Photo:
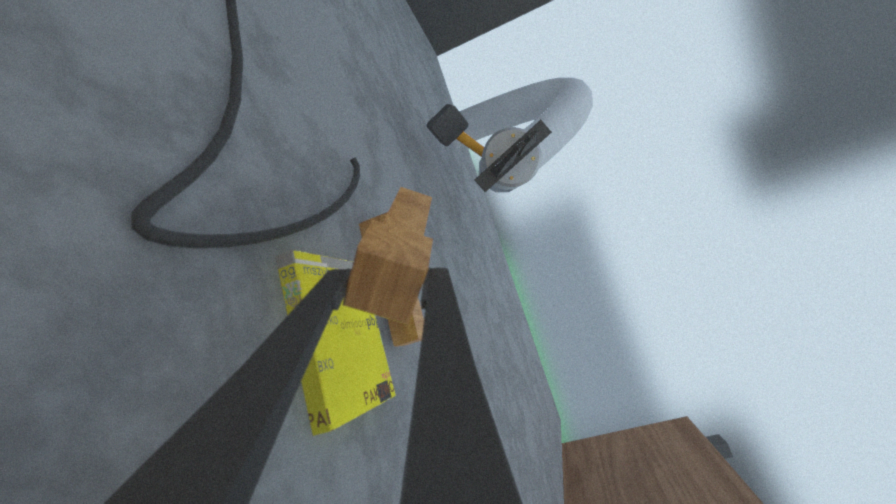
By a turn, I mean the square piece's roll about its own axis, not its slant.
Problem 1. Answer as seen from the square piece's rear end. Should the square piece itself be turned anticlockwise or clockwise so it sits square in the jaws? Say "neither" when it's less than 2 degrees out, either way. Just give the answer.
Anticlockwise
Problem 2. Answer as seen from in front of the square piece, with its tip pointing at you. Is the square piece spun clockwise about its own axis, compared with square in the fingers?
No
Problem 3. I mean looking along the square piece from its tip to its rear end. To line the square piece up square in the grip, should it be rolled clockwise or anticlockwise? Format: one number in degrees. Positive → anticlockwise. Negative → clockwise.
-20
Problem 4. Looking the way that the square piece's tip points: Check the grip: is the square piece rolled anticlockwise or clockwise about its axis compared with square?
Clockwise
